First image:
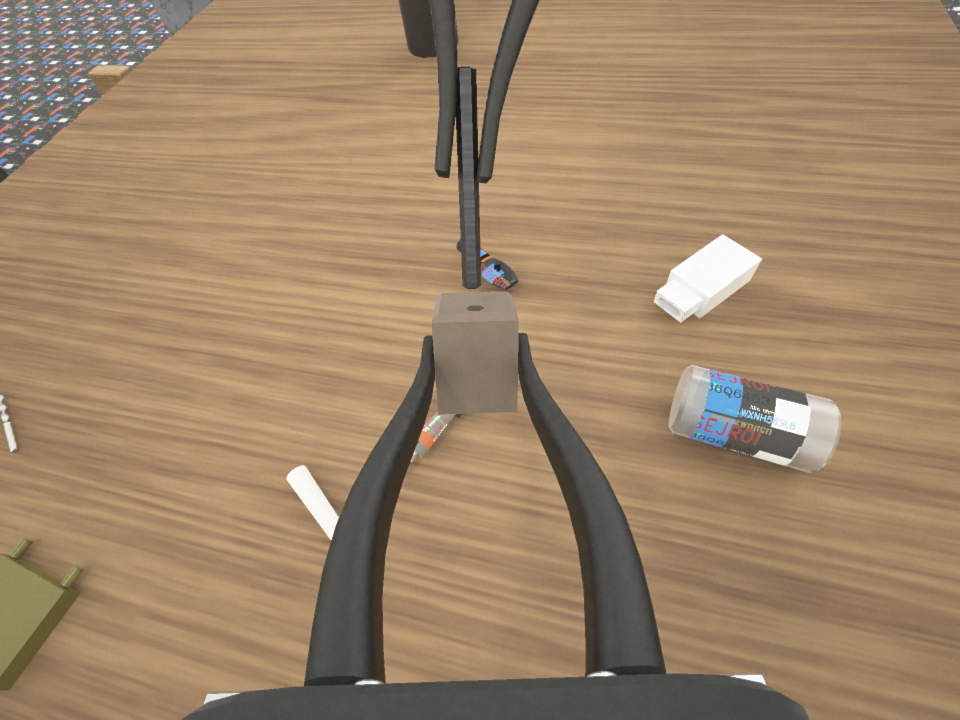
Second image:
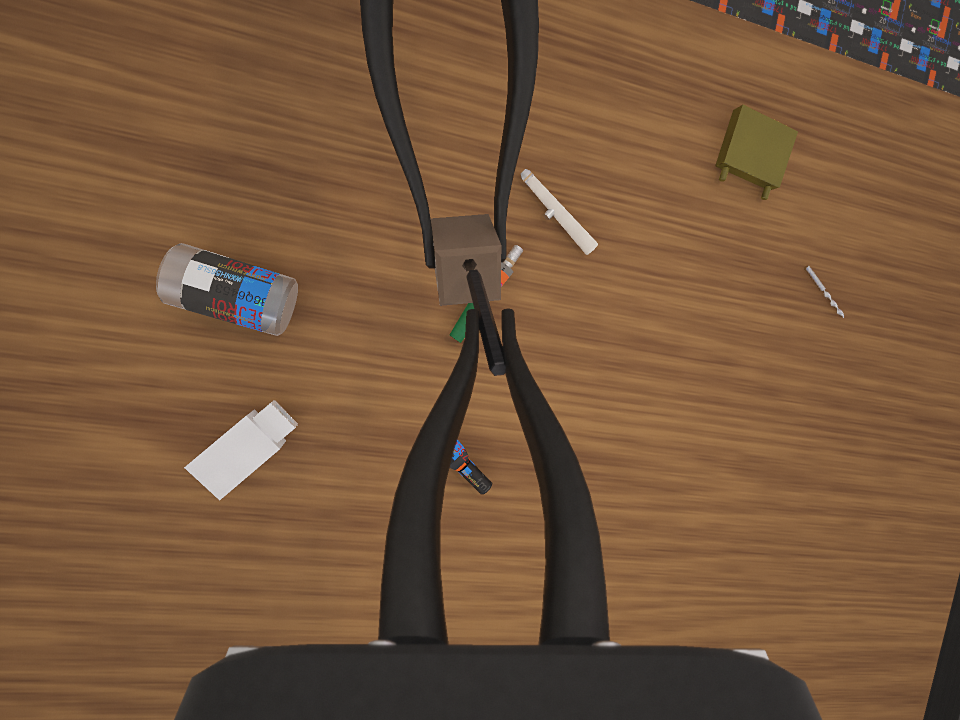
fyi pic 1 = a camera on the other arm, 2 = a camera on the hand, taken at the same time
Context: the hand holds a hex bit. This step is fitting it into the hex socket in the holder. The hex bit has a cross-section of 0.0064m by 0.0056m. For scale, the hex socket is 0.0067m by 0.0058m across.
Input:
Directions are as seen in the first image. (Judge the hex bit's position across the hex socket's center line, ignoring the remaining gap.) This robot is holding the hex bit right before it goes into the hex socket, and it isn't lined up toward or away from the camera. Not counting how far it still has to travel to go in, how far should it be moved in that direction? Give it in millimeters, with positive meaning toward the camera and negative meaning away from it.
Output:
+1.2 mm

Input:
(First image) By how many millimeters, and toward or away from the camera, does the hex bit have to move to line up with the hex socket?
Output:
1.2 mm toward the camera.

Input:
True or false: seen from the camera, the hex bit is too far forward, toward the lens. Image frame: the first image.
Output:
False

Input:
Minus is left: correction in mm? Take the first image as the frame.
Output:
0.8 mm

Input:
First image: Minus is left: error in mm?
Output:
-0.8 mm
